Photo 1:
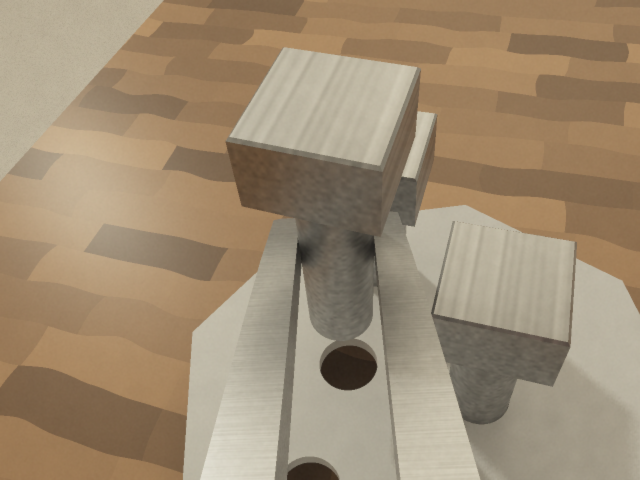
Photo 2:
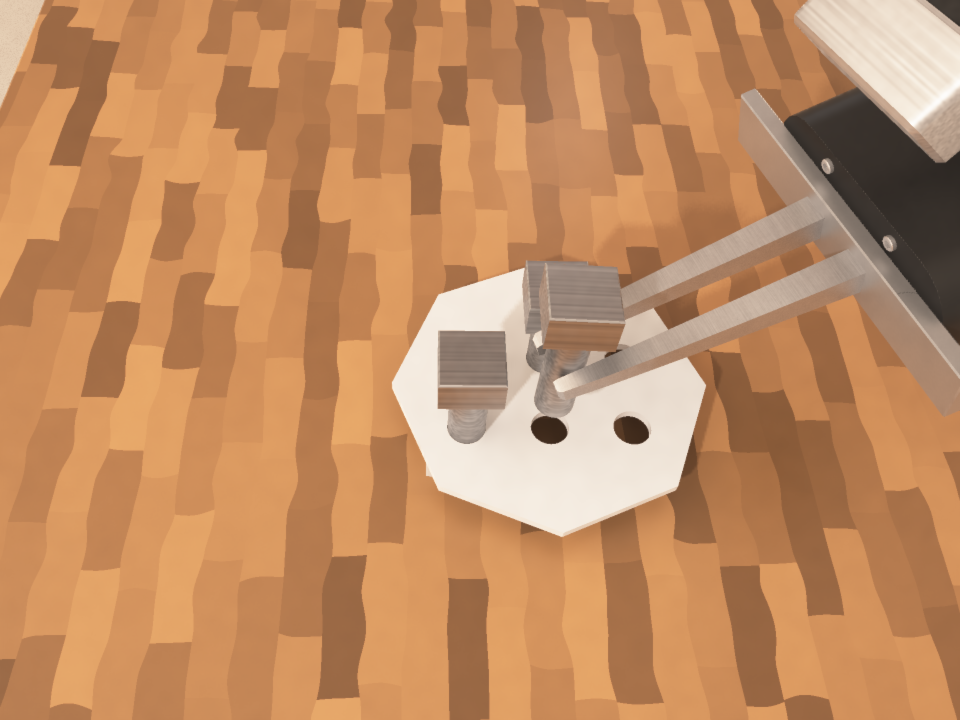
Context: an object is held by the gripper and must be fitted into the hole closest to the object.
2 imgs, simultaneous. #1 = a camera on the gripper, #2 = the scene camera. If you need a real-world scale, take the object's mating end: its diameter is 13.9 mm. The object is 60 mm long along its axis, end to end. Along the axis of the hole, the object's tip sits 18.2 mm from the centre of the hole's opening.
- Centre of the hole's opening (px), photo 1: (348, 363)
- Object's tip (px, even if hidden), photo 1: (341, 317)
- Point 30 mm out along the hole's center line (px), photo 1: (340, 291)
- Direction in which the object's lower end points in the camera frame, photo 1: [0.06, 0.62, 0.79]
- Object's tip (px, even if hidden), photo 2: (552, 404)
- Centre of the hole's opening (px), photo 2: (549, 427)
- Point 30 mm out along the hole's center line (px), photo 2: (560, 383)
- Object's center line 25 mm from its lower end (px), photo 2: (564, 362)
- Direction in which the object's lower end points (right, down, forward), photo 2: [-0.09, 0.59, 0.81]
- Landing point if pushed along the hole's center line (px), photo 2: (546, 429)
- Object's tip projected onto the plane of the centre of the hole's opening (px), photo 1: (345, 357)
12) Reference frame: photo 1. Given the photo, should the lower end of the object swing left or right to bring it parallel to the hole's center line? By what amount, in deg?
1.3 degrees right
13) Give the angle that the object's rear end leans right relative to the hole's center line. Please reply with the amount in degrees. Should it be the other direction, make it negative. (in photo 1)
+1.3
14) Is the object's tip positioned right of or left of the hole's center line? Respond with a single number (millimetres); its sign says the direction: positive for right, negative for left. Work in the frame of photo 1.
0
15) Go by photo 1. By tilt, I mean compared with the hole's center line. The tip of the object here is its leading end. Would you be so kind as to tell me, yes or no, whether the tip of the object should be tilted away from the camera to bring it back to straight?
No
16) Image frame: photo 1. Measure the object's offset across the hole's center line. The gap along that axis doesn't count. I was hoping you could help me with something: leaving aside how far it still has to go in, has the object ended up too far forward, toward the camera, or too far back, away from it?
back
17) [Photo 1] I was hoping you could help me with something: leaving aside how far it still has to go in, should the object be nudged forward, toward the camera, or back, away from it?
forward
